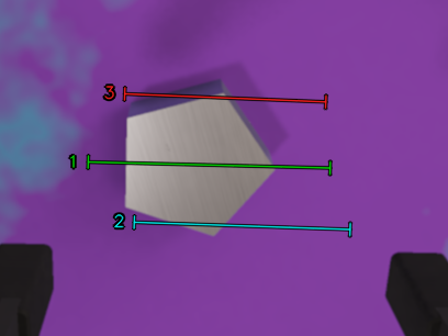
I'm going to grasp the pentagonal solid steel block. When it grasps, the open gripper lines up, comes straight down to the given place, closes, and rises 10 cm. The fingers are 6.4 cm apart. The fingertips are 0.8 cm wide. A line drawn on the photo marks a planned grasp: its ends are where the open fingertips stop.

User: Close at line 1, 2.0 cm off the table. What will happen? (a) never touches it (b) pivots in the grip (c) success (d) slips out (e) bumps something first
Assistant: a
